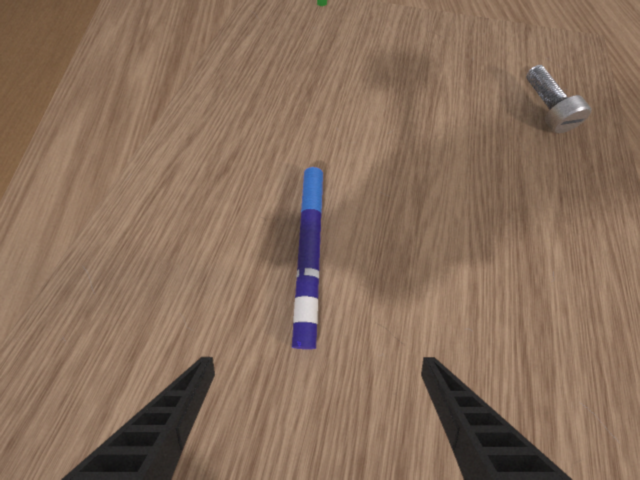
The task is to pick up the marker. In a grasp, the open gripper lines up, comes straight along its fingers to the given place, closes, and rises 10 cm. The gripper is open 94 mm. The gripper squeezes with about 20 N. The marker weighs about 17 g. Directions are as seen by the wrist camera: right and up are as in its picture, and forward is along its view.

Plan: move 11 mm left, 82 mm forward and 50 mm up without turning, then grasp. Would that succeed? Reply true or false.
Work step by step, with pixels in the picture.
Open fingertips: [238, 248] and [368, 249]
Their height above the table: 14 mm
Way in: clear.
The fingers overlap it by 8 mm from their tips.
Width at the pads: 14 mm
Once gripped, the pads press on it about 20° from head-on.
Weight: about 17 g
Center of mass: [309, 248]
The pads can hold that.
Answer: true
